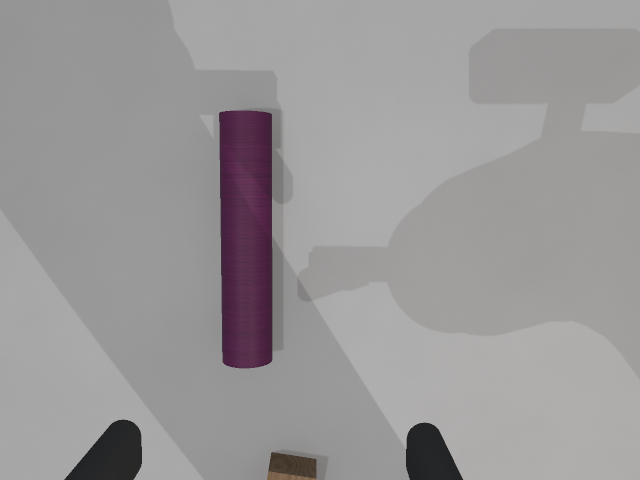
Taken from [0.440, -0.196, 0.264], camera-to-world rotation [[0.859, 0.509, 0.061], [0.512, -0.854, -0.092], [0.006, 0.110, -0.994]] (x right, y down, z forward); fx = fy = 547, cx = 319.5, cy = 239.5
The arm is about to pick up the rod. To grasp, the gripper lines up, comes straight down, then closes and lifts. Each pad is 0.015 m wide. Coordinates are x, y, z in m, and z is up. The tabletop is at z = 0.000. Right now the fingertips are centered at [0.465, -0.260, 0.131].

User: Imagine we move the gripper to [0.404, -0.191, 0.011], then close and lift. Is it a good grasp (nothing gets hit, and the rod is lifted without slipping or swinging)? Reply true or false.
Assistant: true

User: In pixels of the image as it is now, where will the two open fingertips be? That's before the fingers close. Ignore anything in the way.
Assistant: [181, 128] and [328, 130]

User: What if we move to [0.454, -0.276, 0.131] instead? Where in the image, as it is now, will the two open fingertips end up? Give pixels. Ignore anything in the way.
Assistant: [72, 477] and [334, 479]

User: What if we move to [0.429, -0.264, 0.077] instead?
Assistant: [95, 331] and [286, 333]
